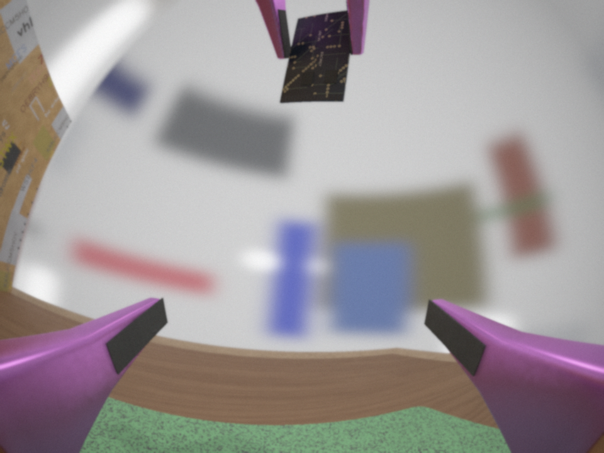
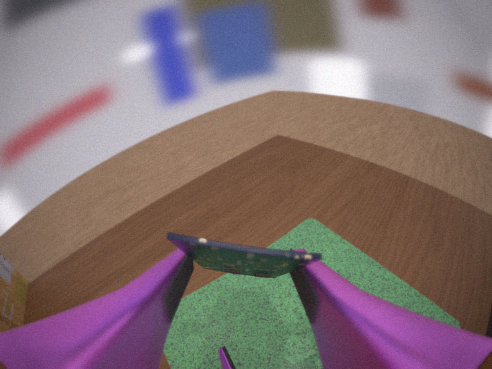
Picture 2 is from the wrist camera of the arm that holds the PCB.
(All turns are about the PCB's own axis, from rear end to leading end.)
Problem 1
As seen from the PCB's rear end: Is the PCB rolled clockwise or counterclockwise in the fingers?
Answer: Clockwise

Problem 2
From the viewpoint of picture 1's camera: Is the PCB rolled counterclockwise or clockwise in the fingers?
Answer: Counterclockwise

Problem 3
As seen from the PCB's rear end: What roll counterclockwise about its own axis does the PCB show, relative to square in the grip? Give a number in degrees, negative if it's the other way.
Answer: -8

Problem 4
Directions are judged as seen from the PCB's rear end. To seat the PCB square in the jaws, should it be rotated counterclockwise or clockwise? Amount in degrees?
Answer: 8° counterclockwise

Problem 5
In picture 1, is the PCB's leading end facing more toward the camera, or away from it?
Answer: Toward
